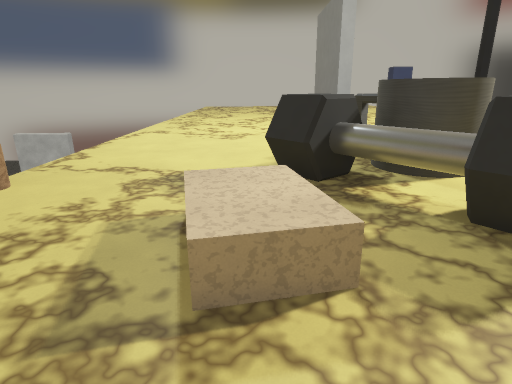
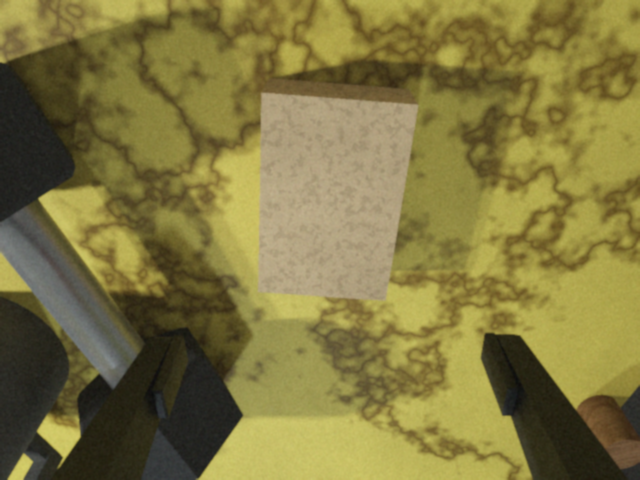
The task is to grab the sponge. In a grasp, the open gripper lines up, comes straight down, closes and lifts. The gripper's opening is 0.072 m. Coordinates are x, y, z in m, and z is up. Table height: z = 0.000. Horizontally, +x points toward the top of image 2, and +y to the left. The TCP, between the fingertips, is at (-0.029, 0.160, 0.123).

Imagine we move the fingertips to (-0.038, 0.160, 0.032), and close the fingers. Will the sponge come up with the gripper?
No.

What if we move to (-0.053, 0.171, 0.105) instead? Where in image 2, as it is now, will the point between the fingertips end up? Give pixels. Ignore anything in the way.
(294, 367)
